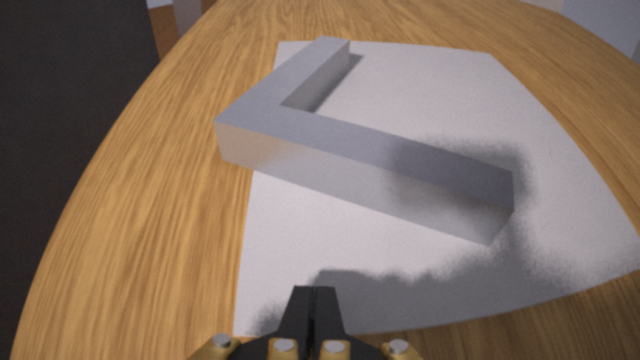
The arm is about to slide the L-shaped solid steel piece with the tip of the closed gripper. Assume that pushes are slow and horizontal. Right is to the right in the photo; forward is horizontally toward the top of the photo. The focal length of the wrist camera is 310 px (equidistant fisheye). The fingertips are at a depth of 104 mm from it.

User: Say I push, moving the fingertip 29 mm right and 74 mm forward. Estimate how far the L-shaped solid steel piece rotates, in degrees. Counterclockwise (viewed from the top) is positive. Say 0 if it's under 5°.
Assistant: 12

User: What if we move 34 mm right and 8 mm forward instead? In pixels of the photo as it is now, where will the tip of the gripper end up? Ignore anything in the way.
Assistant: (403, 283)

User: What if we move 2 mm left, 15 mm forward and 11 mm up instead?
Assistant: (309, 253)
